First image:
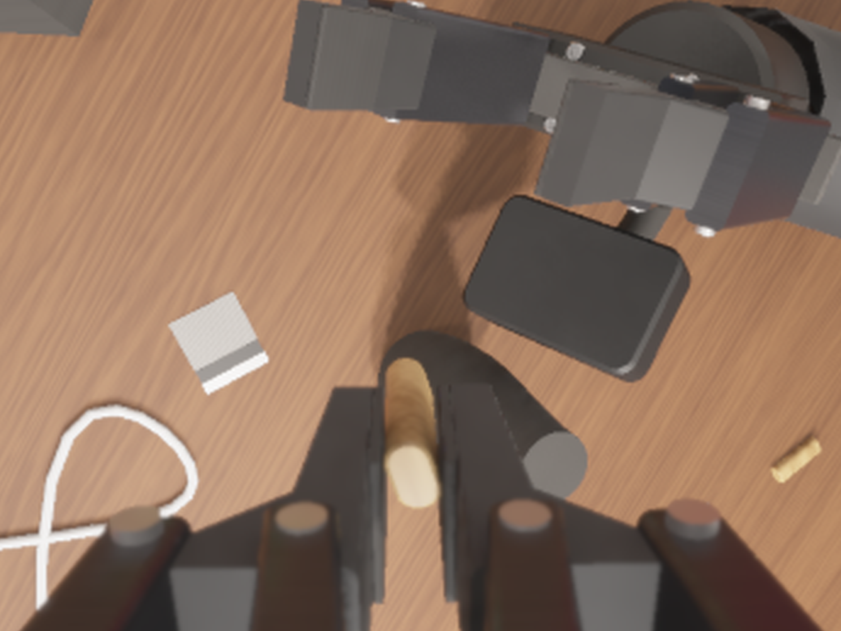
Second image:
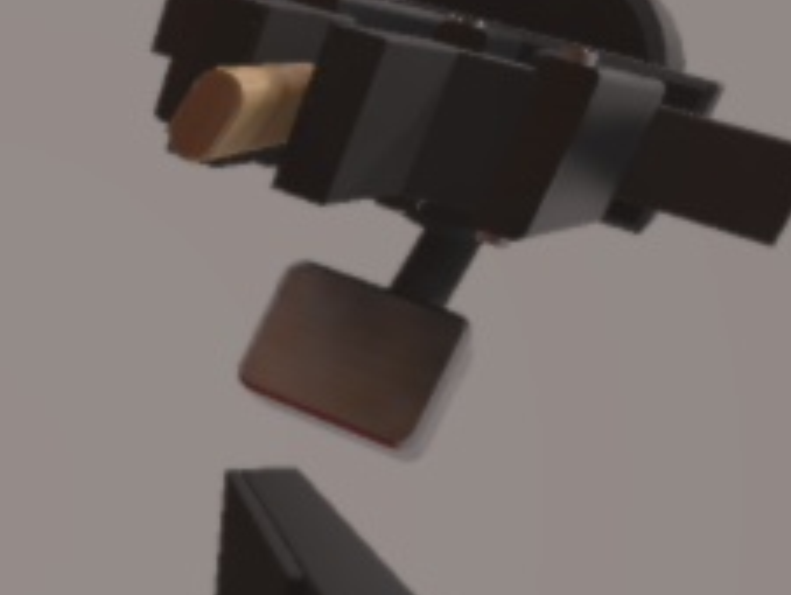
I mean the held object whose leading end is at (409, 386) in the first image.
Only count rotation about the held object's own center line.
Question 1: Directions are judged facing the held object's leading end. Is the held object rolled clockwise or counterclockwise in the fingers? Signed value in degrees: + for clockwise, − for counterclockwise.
17
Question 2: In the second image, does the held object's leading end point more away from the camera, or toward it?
Toward
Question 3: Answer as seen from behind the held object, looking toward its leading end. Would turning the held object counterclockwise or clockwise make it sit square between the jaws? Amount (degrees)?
Clockwise, 17 degrees
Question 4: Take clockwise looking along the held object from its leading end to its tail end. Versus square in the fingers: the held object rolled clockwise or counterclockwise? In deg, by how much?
Clockwise, 17 degrees
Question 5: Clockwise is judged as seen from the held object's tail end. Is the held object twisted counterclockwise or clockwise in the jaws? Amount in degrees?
Counterclockwise, 17 degrees
